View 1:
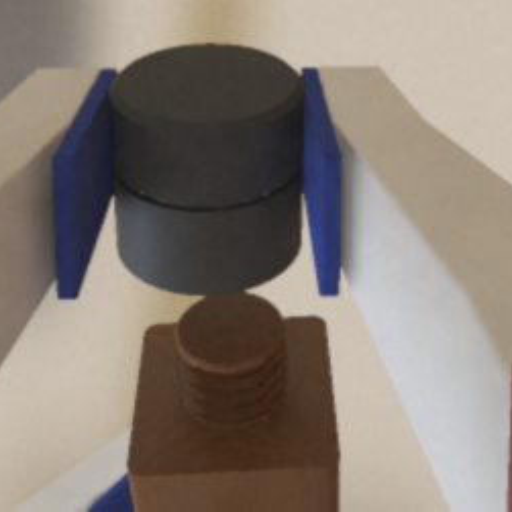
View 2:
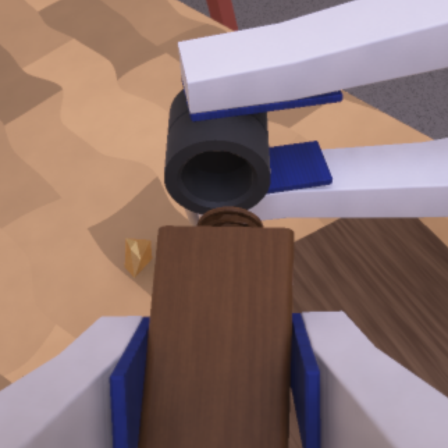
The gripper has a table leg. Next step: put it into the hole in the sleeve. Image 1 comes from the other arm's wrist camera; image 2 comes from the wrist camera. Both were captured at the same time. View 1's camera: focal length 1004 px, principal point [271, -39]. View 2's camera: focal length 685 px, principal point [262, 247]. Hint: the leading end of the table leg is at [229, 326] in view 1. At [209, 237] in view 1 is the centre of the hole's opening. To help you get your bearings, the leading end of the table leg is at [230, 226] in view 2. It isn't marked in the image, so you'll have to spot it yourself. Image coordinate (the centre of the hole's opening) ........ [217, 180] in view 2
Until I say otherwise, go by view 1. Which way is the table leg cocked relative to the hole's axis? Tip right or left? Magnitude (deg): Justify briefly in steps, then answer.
Tip at [229, 326]
30 mm back along its center line: [241, 484]
If it were straight, that would be at [231, 493]
The difference has a component of 10.4 px right
At about 6.69 px/mm, that's 10.4 / 6.69 = 1.6 mm
Its rear end leans asin(1.6 / 30) = 3° that way, so its tip points left
=> left, 3°

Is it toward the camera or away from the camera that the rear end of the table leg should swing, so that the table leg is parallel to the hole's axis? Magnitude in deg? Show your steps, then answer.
Tip at [229, 326]
30 mm back along its center line: [241, 484]
If it were straight, that would be at [231, 493]
The difference has a component of 7.8 px away from the camera
At about 5.48 px/mm, that's 7.8 / 5.48 = 1.4 mm
Its rear end leans asin(1.4 / 30) = 3° that way, so its tip points toward the camera
=> toward, 3°

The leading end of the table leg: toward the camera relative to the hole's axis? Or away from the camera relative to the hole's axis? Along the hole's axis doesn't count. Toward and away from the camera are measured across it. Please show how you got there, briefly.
View 1: tip at [229, 326], hole at [209, 237]
View 2: tip at [230, 226], hole at [217, 180]
Let g be the gap along the axis, d the offset away from view 1's camera, and s the offset to the right in view 1
s ≈ 2.6 mm
In view 1 it looks 12.0 mm out along the axis: 0.83 g - 0.56 d + 0.01 s = 12.0
In view 2 it looks 3.2 mm across the axis (right is positive): -1.0 d + 0.02 s = 3.2
Solving: g = 12.3 mm, d = -3.1 mm
=> toward
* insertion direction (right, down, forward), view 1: [0.00, -0.95, -0.32]
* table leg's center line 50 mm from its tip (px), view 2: [218, 435]
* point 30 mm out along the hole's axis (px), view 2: [216, 281]
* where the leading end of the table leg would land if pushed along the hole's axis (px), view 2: [230, 188]
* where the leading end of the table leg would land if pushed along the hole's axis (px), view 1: [228, 250]
